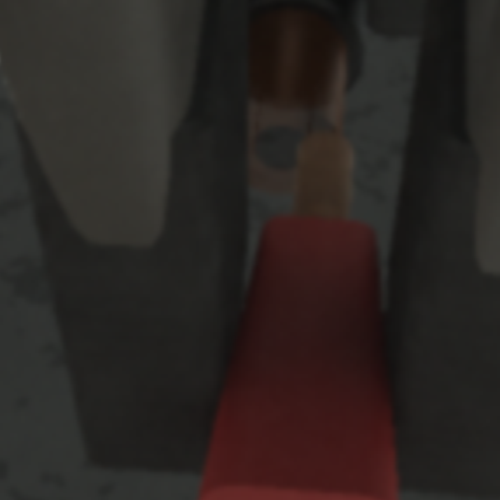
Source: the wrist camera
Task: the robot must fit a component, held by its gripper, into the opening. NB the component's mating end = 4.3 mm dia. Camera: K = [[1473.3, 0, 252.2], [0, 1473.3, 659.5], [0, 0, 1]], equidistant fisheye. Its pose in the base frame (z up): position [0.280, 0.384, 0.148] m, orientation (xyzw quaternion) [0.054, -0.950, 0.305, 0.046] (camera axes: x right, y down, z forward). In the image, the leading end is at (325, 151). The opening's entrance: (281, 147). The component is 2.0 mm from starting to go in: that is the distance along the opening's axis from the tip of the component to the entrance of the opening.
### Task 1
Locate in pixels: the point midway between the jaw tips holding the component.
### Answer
(310, 357)
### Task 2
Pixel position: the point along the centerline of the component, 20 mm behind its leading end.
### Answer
(312, 321)
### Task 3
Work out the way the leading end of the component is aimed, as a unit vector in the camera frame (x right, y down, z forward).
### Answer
[0.08, -0.82, 0.56]
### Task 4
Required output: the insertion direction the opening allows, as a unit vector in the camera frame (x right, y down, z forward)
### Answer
[0.08, -0.82, 0.56]
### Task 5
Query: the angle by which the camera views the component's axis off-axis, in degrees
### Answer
36°
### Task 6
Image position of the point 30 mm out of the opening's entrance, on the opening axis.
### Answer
(251, 415)
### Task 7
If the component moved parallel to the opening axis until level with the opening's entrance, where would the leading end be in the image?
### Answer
(326, 137)
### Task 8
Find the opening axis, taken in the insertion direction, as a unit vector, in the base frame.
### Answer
[0.00, -1.00, 0.03]
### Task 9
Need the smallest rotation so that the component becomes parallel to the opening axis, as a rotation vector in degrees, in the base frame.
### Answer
[0, 0, 0]
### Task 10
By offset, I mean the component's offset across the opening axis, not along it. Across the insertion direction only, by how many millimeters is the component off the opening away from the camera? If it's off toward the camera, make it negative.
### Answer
-1.5 mm
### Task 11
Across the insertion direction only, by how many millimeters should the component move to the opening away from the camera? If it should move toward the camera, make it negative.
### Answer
+1.5 mm
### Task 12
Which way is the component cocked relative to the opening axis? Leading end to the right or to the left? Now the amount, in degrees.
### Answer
0°
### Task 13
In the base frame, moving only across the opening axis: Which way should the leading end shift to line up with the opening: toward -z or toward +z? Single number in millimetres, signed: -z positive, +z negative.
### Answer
1.7
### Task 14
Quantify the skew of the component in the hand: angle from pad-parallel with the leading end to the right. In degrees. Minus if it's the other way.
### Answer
0
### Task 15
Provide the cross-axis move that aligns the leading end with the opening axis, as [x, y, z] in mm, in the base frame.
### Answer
[3.4, 0.0, -1.7]
